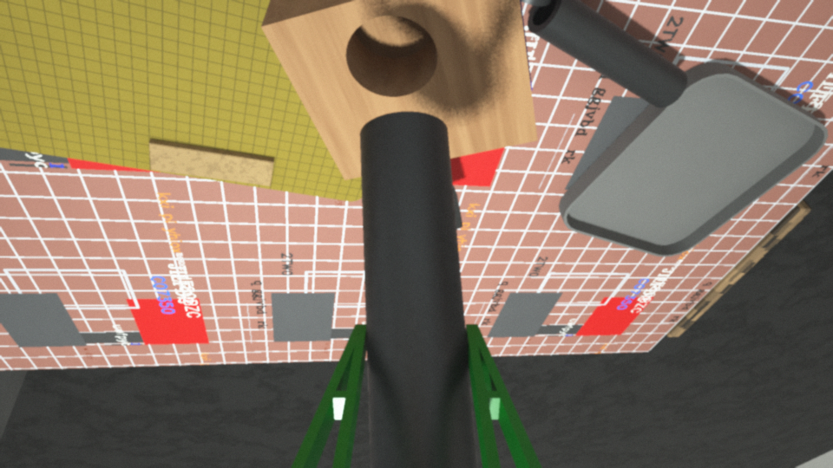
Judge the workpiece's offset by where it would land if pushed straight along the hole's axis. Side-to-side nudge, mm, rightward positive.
-4.8 mm

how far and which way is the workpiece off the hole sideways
4.8 mm right

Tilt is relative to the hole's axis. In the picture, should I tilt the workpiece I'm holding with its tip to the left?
No

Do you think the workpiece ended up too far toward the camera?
No

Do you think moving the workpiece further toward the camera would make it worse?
No

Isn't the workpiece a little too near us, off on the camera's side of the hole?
No

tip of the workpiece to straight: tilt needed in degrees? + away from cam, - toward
+20.9°
